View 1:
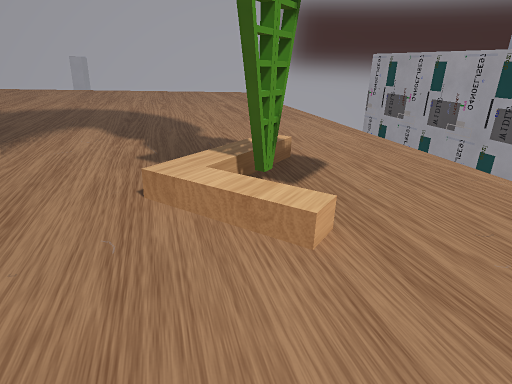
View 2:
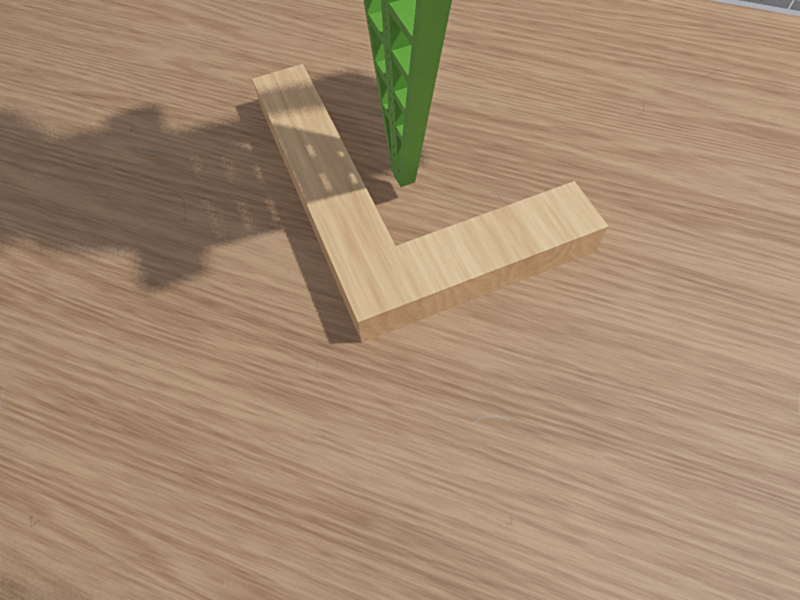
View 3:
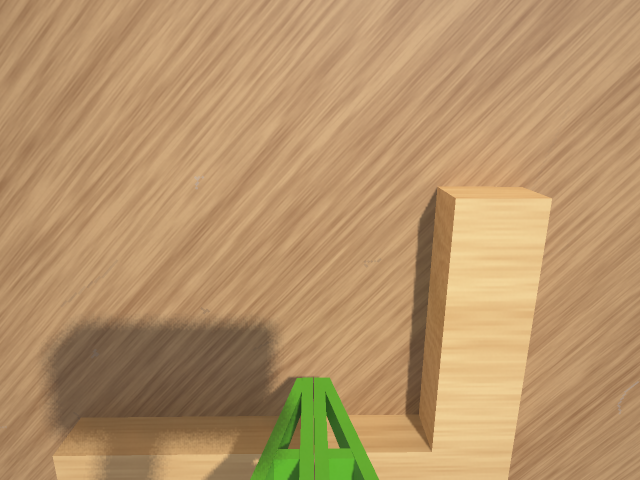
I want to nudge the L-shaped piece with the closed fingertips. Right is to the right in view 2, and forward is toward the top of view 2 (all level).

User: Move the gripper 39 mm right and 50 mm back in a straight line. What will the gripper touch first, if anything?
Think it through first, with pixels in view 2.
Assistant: Path of the gripper's tip: [403, 176] to [518, 287]
Height above the table: 9 mm to 9 mm
After 28 mm, a finger hits the L-shaped piece at [466, 220].
Answer: The L-shaped piece
